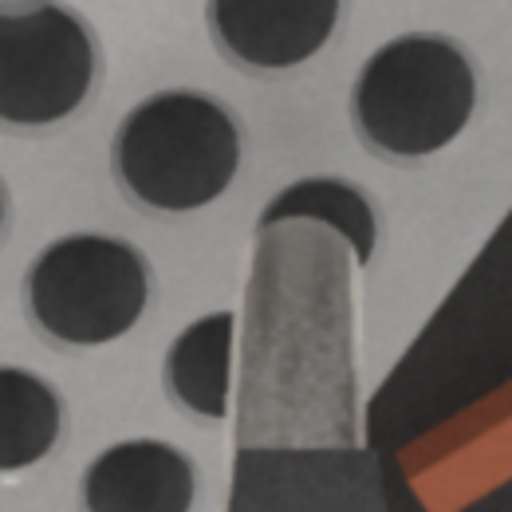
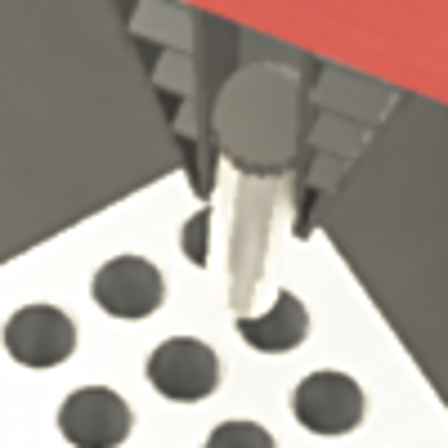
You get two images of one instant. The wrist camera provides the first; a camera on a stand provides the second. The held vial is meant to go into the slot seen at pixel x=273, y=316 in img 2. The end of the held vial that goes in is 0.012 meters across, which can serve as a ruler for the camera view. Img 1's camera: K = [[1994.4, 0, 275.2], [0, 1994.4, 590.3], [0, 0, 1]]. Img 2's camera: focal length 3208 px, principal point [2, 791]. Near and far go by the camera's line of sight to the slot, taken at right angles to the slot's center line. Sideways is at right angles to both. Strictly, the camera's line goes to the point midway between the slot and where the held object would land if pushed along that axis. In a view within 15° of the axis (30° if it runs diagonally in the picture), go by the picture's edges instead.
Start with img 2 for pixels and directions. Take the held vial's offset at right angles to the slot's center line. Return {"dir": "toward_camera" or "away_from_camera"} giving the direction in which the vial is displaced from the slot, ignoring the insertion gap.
{"dir": "toward_camera"}
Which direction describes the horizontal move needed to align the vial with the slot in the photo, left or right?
Right
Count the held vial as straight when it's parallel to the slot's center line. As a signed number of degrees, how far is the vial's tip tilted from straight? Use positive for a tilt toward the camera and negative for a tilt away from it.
-10°
